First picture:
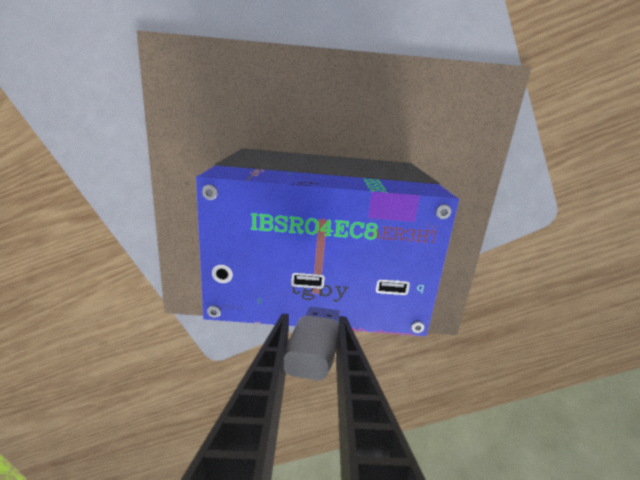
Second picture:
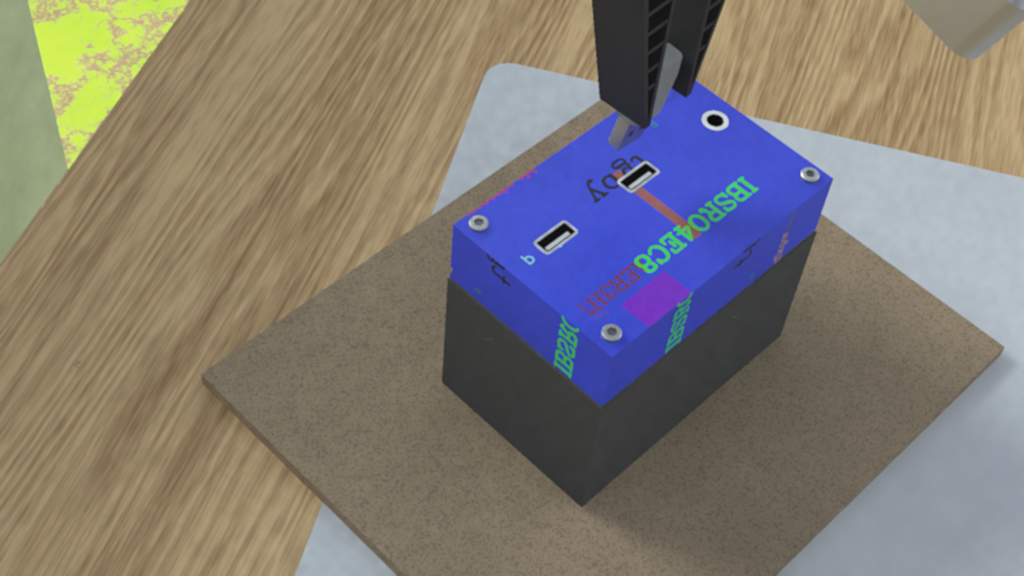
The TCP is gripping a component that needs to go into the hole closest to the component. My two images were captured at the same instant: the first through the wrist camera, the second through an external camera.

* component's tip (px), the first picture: (324, 313)
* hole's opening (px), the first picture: (307, 280)
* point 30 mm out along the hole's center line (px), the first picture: (304, 321)
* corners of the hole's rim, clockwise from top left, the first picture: (294, 274), (322, 276), (321, 286), (293, 284)
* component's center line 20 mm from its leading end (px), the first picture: (314, 340)
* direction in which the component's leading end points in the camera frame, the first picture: [0.17, -0.25, 0.95]
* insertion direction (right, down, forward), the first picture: [0.01, -0.37, 0.93]
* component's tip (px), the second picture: (624, 139)
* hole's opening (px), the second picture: (638, 176)
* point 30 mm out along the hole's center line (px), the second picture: (651, 109)
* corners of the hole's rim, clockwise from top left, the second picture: (619, 182), (645, 162), (657, 171), (630, 190)
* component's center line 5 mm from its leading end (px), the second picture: (629, 127)
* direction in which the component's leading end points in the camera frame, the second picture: [-0.26, 0.63, 0.73]
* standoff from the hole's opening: 20.1 mm
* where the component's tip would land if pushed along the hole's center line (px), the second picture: (616, 183)
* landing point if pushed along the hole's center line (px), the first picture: (324, 287)
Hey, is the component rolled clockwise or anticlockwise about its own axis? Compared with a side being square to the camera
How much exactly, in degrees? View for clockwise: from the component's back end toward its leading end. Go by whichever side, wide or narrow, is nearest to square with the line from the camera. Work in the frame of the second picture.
clockwise, 24 degrees
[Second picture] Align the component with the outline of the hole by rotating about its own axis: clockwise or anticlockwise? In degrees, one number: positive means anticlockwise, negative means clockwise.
-2
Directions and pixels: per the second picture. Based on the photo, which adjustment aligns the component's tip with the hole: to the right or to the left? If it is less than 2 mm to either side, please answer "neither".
right
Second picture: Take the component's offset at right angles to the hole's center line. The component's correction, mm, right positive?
6.3 mm
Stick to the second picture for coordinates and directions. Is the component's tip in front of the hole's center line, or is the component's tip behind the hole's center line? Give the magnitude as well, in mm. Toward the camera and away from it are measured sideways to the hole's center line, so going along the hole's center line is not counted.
in front, 4.7 mm
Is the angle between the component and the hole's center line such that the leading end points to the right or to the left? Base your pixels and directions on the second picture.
left
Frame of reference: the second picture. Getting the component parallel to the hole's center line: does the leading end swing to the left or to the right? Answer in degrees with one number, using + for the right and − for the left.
11
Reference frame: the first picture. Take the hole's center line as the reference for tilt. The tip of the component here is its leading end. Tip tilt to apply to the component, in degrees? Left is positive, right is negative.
+10°
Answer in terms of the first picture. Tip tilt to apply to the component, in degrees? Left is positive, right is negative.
+10°
